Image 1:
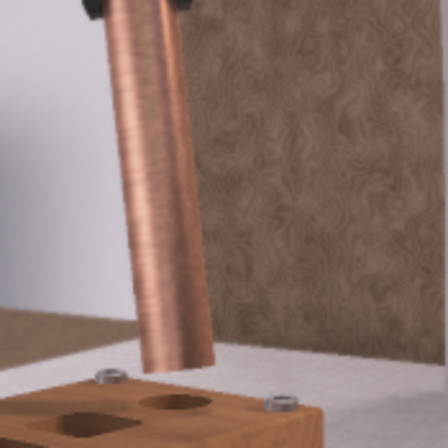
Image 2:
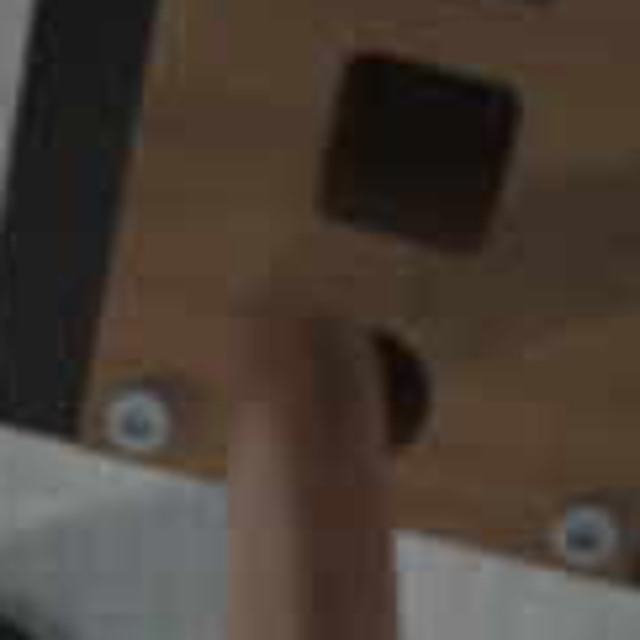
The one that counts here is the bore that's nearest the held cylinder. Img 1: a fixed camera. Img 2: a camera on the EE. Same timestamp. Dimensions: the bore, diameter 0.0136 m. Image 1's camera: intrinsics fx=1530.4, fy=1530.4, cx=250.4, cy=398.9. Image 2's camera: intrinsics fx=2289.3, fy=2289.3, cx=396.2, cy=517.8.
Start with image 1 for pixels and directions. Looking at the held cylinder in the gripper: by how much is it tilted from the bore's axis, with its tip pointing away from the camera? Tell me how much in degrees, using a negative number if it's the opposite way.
-7
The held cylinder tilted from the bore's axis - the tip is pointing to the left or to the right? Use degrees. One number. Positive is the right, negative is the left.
5
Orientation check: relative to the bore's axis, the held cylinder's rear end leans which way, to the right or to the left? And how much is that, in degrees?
Left, 5 deg
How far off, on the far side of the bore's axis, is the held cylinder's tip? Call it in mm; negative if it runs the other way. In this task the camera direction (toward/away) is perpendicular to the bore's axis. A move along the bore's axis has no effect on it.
-5.9
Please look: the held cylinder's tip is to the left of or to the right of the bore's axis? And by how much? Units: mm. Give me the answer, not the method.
Right, 0.8 mm
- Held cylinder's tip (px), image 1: (179, 368)
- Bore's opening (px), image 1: (175, 401)
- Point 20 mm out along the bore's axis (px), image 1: (173, 293)
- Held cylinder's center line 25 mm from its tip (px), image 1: (163, 228)
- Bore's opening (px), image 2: (358, 395)
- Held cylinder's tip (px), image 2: (307, 374)
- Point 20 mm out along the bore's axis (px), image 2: (330, 486)
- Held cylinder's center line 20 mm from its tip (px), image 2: (308, 481)
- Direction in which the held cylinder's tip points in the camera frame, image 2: [-0.04, -0.48, 0.87]
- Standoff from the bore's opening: 7.3 mm
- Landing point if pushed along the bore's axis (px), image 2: (318, 344)
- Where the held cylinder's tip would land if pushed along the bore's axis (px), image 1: (179, 408)
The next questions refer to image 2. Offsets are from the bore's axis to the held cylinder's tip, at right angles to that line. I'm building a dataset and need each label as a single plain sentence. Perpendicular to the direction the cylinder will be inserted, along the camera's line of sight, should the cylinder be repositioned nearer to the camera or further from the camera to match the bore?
It should be repositioned further from the camera.
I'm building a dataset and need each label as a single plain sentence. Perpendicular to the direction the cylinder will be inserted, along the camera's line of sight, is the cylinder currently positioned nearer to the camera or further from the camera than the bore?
It is positioned nearer to the camera.
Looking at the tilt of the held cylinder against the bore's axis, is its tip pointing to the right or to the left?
Left
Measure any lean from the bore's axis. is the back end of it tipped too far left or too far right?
right
